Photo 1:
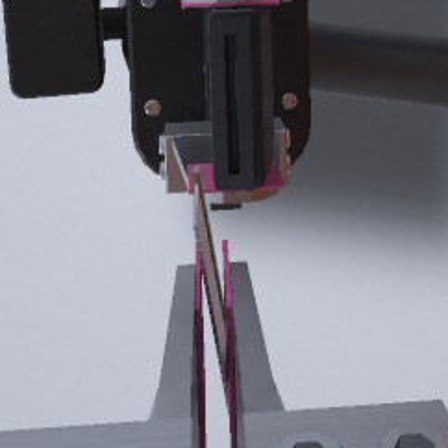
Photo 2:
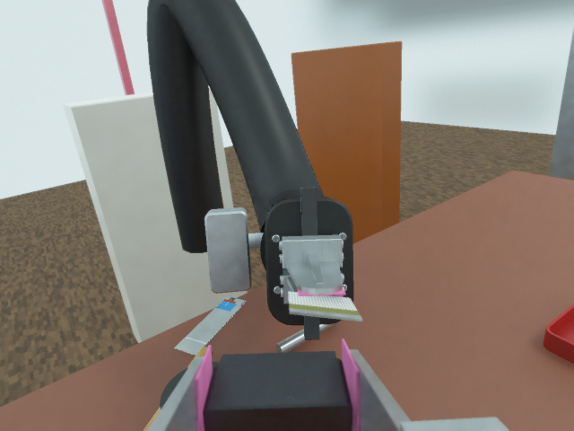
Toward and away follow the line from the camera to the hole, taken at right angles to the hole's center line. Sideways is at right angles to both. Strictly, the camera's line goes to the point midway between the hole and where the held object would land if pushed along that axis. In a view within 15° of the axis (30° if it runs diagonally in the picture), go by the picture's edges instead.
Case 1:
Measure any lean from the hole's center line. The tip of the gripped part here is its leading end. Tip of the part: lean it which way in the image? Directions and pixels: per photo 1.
Right

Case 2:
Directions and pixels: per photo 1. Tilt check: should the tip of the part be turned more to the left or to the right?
right

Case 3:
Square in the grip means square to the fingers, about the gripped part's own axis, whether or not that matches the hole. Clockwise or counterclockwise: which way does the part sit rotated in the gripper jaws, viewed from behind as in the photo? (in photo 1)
Counterclockwise

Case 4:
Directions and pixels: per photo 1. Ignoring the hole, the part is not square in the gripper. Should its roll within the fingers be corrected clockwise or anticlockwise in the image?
Clockwise

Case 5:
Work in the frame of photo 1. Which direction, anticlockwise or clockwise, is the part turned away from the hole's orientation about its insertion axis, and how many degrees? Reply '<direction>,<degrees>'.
anticlockwise,8

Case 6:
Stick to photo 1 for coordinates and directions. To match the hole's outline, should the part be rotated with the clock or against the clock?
with

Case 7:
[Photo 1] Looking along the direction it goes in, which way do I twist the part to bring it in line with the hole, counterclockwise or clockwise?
Twist it 8° clockwise.

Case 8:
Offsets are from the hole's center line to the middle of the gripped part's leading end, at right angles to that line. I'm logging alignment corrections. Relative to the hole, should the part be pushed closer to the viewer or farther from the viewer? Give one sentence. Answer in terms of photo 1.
It should be pushed closer to the viewer.

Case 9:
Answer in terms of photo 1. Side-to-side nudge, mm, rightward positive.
-9.6 mm

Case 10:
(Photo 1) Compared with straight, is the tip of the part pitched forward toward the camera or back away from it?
The tip is pitched back away from the camera.

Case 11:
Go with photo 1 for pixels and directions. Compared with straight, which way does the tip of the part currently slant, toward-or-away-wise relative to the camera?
Away from the camera

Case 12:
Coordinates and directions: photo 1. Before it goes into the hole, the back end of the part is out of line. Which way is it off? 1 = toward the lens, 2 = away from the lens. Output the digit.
1
